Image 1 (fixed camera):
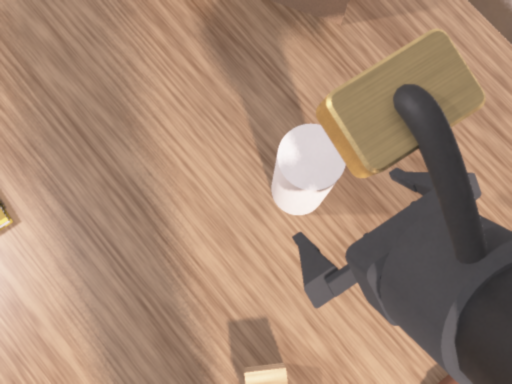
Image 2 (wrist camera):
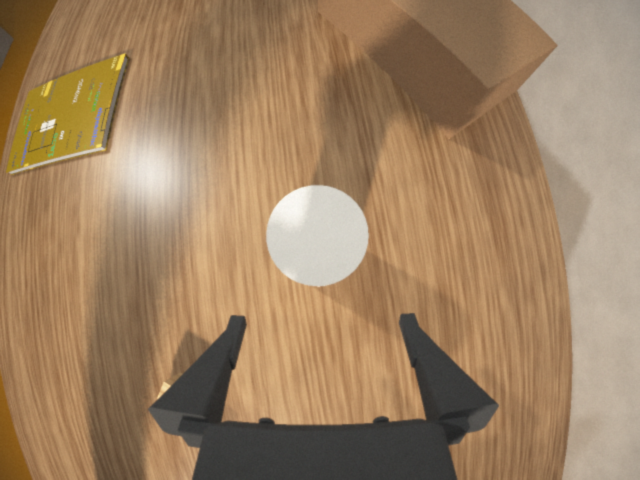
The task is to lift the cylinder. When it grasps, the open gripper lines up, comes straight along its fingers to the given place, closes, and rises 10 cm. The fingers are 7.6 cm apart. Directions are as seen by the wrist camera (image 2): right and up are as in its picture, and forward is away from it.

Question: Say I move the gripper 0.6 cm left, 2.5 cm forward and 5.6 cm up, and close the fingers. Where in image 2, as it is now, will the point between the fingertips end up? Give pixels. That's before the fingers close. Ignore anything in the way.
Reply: (311, 210)

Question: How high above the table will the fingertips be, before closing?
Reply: 9.5 cm

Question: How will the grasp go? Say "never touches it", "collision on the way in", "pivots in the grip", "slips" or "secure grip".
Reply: secure grip
